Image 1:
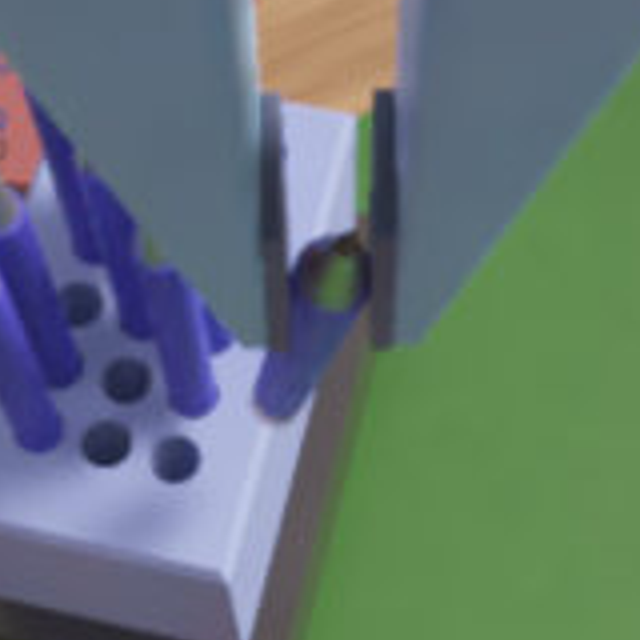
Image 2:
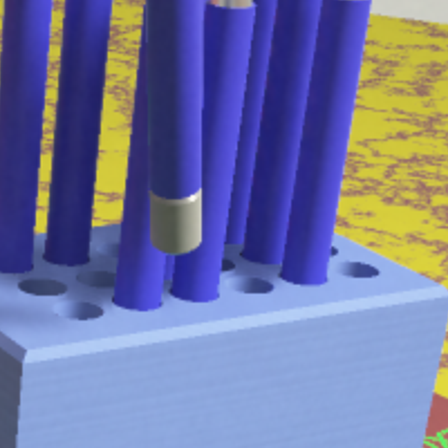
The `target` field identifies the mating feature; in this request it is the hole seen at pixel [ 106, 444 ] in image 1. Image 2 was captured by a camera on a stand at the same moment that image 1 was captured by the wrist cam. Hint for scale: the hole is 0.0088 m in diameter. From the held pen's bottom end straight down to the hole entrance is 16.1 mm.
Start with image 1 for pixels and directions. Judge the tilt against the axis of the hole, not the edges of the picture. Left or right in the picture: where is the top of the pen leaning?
Right
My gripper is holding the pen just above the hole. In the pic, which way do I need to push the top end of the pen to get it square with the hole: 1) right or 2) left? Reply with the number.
2
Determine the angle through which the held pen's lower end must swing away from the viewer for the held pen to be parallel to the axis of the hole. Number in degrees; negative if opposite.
-18
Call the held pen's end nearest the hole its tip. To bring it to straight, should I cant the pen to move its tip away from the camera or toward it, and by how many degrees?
Tip toward the camera, 18°
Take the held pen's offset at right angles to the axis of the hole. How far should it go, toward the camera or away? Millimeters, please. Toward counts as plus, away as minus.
-6.8 mm
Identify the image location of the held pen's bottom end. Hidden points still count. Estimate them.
[275, 402]
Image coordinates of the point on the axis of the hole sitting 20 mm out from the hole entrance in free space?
[87, 394]
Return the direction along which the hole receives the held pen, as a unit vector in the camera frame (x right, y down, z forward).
[0.05, 0.26, 0.96]
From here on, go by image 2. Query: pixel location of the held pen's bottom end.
[176, 244]
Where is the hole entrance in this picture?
[42, 287]
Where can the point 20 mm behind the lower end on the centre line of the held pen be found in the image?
[175, 133]
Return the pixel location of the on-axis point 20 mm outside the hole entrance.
[52, 174]
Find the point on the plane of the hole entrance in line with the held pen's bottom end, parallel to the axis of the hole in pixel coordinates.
[164, 338]
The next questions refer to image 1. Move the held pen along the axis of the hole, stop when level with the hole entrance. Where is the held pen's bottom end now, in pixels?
[279, 442]
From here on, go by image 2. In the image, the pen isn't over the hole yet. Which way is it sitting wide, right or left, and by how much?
Right, 21.3 mm
